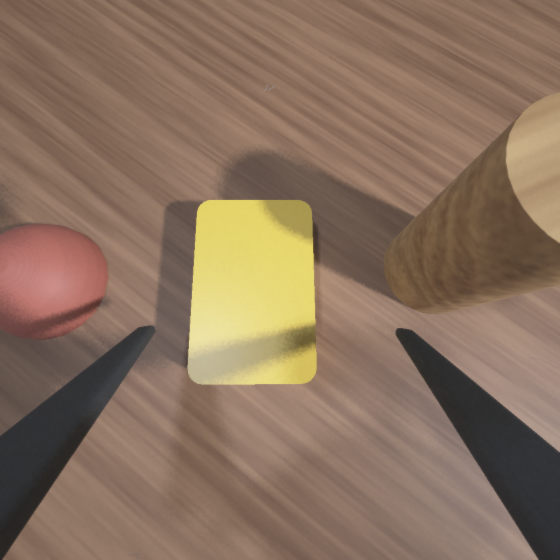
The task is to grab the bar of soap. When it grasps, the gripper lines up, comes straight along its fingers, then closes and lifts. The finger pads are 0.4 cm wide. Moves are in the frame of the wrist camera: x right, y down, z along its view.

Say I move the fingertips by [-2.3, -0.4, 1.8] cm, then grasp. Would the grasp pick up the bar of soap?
Yes.

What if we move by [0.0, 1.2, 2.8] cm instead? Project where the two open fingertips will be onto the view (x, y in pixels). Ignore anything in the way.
[179, 346] and [375, 348]

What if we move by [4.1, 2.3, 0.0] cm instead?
[260, 387] and [500, 389]
